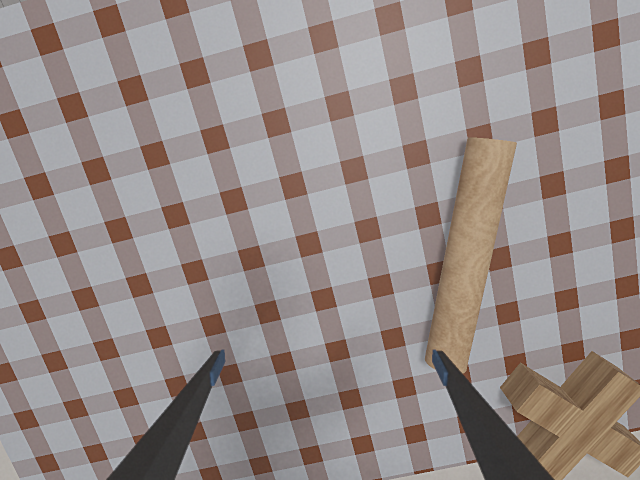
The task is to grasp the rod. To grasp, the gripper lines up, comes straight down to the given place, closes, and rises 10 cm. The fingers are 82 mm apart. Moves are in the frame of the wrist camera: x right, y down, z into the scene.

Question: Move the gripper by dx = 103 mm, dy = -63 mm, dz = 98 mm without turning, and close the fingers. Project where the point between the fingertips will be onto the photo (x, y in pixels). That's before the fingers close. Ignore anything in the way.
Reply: (486, 212)

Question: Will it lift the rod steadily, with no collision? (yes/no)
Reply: no

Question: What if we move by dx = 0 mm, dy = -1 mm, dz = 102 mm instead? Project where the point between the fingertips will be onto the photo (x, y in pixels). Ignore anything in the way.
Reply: (324, 308)

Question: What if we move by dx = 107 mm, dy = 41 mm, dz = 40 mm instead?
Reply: (543, 416)

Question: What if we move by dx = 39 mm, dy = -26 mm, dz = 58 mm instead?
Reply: (397, 276)

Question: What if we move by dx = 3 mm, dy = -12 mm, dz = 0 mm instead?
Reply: (334, 326)

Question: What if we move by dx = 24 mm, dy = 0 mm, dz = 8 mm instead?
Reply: (384, 349)

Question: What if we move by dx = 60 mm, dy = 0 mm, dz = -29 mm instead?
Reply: (512, 380)

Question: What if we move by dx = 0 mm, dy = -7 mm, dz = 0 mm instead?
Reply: (328, 336)
